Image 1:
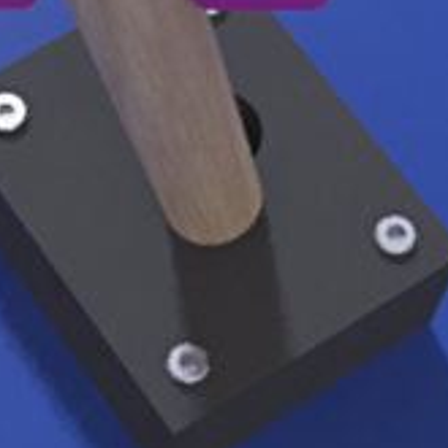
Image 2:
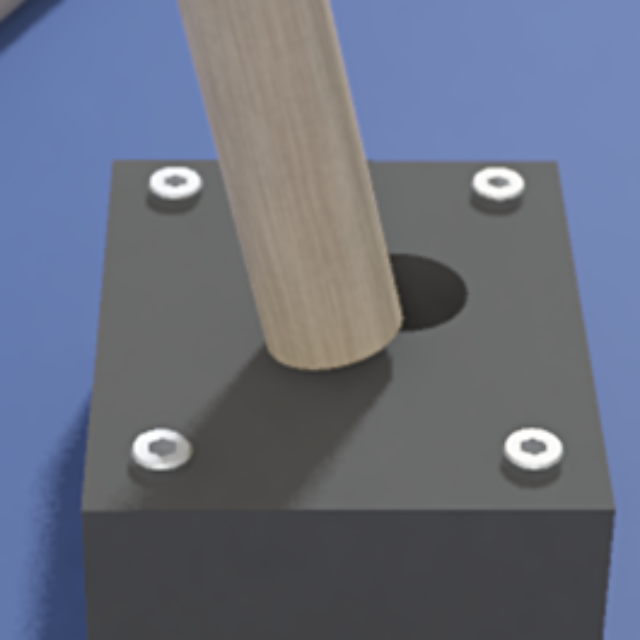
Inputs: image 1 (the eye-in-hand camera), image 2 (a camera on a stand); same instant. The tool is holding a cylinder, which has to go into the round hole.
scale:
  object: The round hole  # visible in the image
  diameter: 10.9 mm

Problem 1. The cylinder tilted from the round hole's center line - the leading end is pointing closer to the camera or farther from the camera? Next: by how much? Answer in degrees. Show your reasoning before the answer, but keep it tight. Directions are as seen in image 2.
If it were straight, the cylinder would be seen about 54° from end-on
It's seen about 58° from end-on
Its back end leans 58 - 54 = 4° farther from the camera, so its leading end points closer to the camera
Answer: 4° closer

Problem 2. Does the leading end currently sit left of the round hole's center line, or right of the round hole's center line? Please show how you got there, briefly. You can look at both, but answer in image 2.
Leading end at (334, 329), round hole at (399, 291)
Gap along the axis ≈ 1.7 mm
Pushed straight in, it lands at (333, 347)
Its miss has a component of 63.8 px left
Scale that way ≈ 12.83 px/mm
Offset = 63.8 / 12.83 = 5.0 mm
Answer: Left

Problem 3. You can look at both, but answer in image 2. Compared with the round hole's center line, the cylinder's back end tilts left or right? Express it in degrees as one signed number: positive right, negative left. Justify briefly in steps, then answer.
Leading end at (334, 329)
20 mm back along its center line: (278, 102)
If it were straight, that would be at (338, 104)
The difference has a component of 61.1 px left
At about 13.8 px/mm, that's 61.1 / 13.8 = 4.4 mm
Its back end leans asin(4.4 / 20) = 13° that way, so its leading end points right
Answer: -13

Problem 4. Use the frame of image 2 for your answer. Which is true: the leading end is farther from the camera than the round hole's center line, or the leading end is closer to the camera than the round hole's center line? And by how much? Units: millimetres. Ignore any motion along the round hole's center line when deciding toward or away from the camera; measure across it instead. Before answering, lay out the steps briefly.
Image 2: leading end at (334, 329), round hole at (399, 291)
Image 1: leading end at (212, 198), round hole at (213, 132)
Let g be the gap along the axis, d the offset away from image 2's camera, and s the offset to the right in image 2
s ≈ -5.0 mm
In image 2 it looks -3.0 mm out along the axis: 0.82 g + 0.57 d + 0.01 s = -3.0
In image 1 it looks 0.8 mm across the axis (right is positive): -0.61 d + 0.79 s = 0.8
Solving: g = 1.8 mm, d = -7.8 mm
Answer: 7.8 mm closer

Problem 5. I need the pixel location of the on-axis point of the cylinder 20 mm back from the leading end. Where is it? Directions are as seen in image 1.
(180, 115)

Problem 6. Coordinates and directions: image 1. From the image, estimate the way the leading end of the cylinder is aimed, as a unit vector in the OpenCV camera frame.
[0.21, 0.22, 0.95]

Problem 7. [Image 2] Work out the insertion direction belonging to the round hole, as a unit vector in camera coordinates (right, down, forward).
[-0.03, 0.83, 0.56]

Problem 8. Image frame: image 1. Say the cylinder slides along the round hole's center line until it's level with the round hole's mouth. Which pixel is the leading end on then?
(212, 206)
